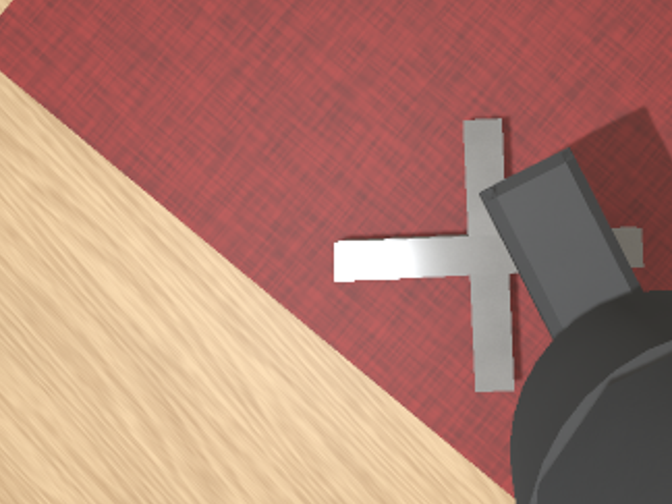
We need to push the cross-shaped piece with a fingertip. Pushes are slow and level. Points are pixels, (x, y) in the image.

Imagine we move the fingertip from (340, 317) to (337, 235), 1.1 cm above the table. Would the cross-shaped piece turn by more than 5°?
Yes.
